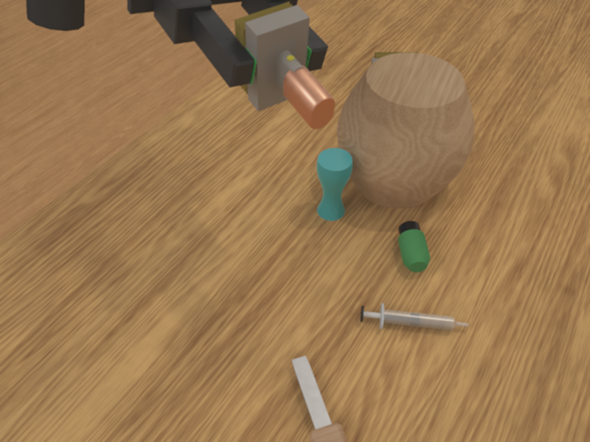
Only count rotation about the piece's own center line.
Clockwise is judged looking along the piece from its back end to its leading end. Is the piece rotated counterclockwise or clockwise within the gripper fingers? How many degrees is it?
clockwise, 11 degrees

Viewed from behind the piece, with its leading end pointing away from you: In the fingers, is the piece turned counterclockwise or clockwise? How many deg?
clockwise, 11 degrees
